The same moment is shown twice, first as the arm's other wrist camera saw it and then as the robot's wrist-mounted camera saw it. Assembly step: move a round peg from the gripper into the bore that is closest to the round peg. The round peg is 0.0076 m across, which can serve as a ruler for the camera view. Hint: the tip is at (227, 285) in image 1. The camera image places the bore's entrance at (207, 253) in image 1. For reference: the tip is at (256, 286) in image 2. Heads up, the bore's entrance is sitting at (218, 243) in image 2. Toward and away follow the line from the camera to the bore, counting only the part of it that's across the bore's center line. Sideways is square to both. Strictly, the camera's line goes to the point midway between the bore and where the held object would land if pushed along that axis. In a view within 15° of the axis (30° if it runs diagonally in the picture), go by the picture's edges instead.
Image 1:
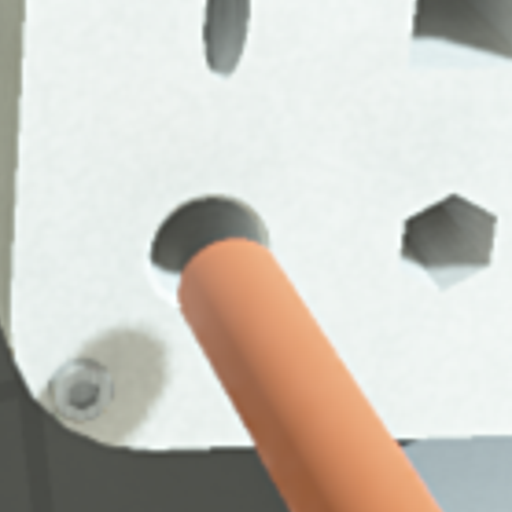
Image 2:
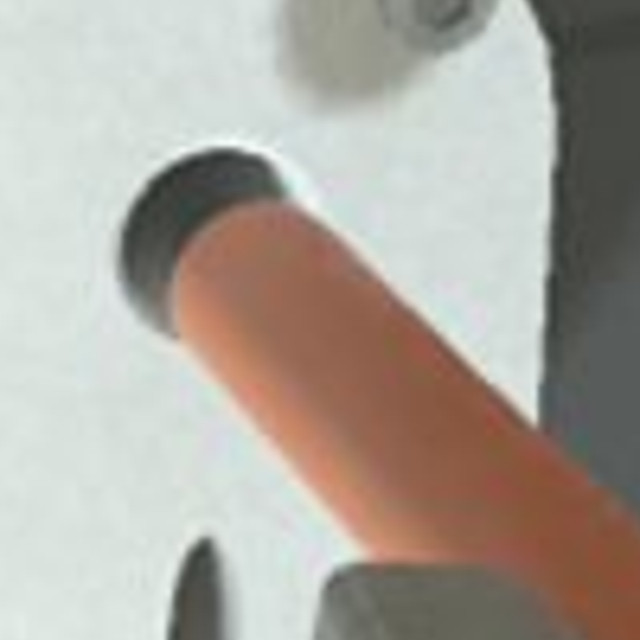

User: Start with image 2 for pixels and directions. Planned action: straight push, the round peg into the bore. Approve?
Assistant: Yes. It's lined up and straight, so slide it straight in.

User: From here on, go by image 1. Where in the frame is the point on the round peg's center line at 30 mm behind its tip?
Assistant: (336, 465)

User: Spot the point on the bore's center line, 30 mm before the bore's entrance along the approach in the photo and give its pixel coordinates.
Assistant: (309, 424)

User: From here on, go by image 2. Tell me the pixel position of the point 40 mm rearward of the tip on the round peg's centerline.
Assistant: (539, 584)

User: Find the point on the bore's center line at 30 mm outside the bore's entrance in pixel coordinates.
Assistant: (410, 441)

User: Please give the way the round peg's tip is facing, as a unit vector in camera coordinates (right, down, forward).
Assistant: [-0.03, -0.35, 0.94]

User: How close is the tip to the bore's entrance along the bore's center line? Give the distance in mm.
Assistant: 7 mm

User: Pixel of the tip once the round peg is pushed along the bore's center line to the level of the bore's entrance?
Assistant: (218, 246)

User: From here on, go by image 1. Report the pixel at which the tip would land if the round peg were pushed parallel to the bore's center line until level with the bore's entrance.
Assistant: (207, 251)
